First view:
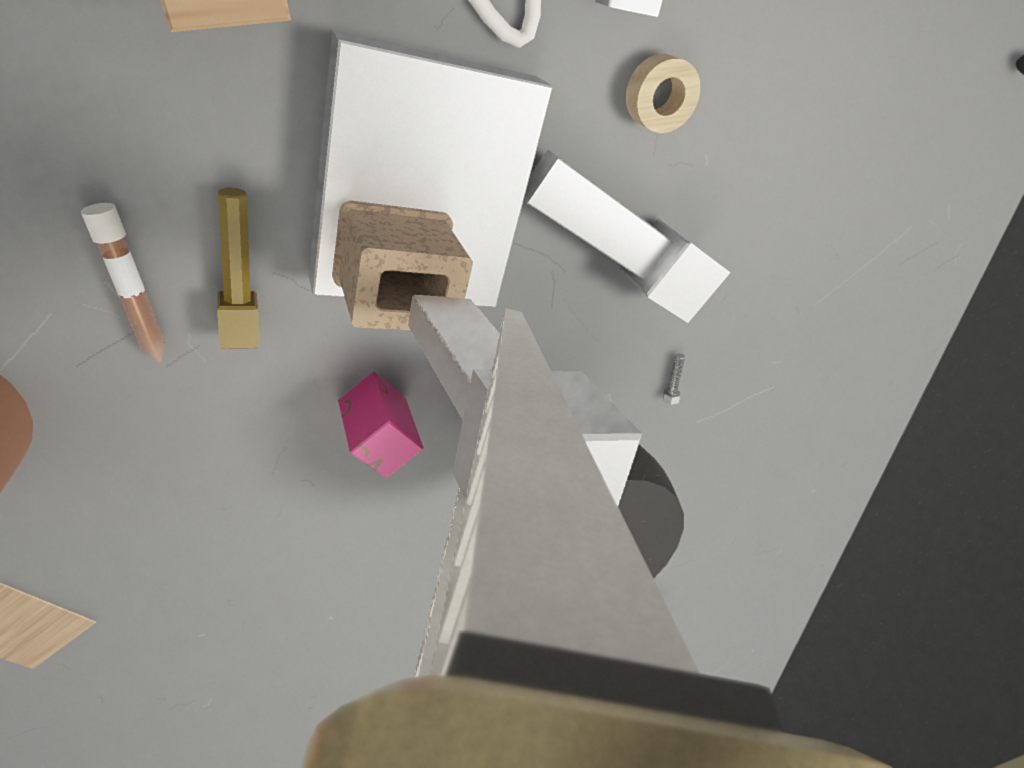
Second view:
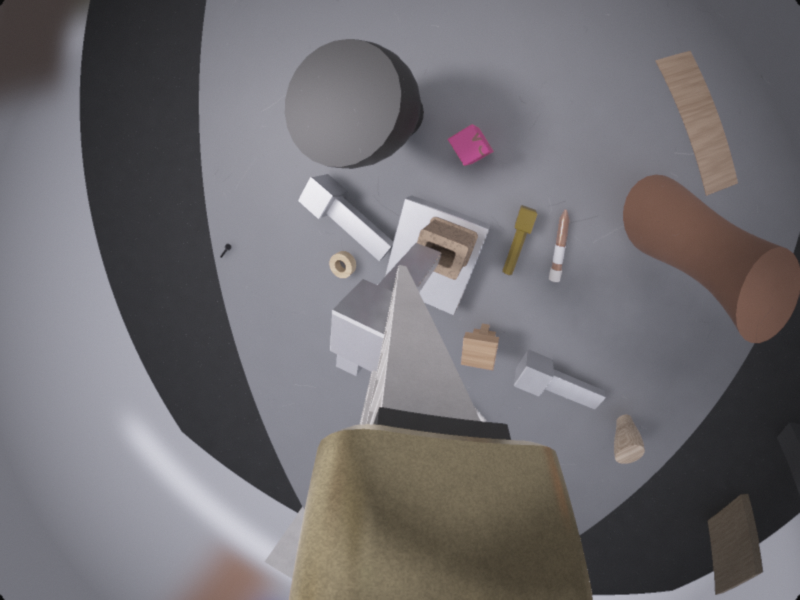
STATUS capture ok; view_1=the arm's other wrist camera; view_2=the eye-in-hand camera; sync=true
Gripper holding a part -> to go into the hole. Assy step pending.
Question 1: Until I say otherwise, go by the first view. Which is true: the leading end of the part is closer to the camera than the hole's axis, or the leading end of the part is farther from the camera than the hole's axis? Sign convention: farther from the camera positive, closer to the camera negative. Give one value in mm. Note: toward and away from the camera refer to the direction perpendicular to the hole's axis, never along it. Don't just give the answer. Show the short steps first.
The first view: tip at [440, 313], hole at [412, 292]
The second view: tip at [426, 254], hole at [438, 255]
Let g be the gap along the axis, d the offset away from the first view's camera, and s the offset to the right in the first view
s ≈ 4.9 mm
In the first view it looks 9.1 mm out along the axis: 0.5 g + 0.87 d - 0.02 s = 9.1
In the second view it looks 4.8 mm out along the axis: 0.41 g - 0.56 d + 0.71 s = 4.8
Solving: g = 9.9 mm, d = 4.9 mm
Answer: 4.9
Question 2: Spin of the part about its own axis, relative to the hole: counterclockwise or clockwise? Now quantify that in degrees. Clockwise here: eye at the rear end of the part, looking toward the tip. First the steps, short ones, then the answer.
Across its tip, its midline runs from [410, 311] to [469, 314]
Matched to the hole, that would run from [410, 311] to [469, 314]
So it's rolled about 0°
Answer: 0 degrees
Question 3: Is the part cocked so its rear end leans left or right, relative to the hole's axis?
Right
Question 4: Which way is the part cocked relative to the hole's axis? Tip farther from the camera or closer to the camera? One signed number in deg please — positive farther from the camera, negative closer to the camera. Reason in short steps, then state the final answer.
Tip at [440, 313]
30 mm back along its center line: [469, 354]
If it were straight, that would be at [466, 365]
The difference has a component of 8.2 px closer to the camera
At about 2.9 px/mm, that's 8.2 / 2.9 = 2.8 mm
Its rear end leans asin(2.8 / 30) = 5° that way, so its tip points farther from the camera
Answer: 5
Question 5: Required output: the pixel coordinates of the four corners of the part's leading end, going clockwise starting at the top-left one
[412, 294], [472, 298], [466, 330], [407, 327]
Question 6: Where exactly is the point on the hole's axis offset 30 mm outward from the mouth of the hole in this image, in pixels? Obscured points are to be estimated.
[435, 341]
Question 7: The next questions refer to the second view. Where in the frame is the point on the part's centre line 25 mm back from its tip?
[412, 271]
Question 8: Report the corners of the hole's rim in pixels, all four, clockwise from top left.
[427, 240], [456, 252], [450, 269], [421, 257]
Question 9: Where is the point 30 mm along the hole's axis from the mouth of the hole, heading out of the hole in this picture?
[426, 270]
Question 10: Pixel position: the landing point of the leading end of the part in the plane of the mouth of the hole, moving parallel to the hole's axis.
[430, 249]
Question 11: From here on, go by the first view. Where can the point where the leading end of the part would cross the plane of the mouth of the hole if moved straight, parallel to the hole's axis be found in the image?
[432, 298]
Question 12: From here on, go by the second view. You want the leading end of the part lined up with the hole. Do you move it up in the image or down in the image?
Down
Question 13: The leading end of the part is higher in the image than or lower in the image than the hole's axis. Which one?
Higher
